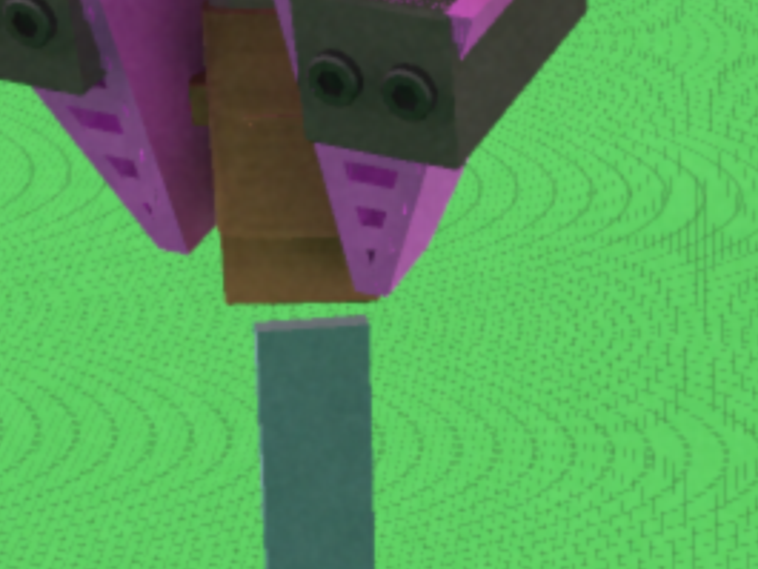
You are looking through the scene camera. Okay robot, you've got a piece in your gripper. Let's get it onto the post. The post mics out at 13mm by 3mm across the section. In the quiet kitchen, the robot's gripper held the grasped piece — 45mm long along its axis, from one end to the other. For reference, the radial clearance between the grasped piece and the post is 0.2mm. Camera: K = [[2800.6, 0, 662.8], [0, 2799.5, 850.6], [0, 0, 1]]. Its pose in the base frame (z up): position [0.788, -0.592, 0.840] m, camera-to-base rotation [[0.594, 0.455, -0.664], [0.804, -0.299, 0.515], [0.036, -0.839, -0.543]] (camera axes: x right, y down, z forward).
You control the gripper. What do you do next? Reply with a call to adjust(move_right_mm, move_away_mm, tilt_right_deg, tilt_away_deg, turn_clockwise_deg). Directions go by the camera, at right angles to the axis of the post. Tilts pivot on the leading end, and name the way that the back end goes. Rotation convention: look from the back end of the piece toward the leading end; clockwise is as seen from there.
adjust(0.8, 2.9, 1, -7, -10)
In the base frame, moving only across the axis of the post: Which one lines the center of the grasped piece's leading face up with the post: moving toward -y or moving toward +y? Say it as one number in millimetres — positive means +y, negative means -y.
2.1
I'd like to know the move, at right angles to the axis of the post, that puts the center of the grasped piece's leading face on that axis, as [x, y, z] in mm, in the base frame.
[-2.1, 2.1, 0.0]
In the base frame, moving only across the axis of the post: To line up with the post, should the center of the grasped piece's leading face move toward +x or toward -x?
-x
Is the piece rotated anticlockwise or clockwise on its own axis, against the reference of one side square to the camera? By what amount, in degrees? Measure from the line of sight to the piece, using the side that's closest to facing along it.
3° clockwise
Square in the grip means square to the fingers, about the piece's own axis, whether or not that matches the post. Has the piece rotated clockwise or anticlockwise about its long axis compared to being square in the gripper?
Anticlockwise
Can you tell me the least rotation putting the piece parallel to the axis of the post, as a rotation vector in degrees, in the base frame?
[2, 7, 0]
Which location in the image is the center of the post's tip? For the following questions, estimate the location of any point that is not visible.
(311, 323)
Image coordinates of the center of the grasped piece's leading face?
(303, 295)
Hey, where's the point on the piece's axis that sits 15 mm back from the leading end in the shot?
(295, 162)
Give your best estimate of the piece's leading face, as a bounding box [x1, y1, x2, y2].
[224, 285, 380, 306]
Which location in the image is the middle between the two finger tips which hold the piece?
(293, 247)
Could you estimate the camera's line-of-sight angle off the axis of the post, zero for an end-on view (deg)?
68
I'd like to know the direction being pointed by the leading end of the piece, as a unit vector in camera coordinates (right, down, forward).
[0.00, 0.90, 0.44]
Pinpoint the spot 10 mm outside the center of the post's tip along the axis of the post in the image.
(308, 239)
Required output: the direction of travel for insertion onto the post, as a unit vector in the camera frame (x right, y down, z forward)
[-0.04, 0.84, 0.54]
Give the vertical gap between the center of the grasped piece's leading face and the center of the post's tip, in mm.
4.5
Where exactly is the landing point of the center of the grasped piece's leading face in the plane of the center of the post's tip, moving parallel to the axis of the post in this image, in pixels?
(304, 333)
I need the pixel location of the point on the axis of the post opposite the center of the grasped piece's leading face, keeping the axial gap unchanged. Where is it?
(310, 286)
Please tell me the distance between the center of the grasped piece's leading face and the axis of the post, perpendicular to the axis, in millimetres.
3.0
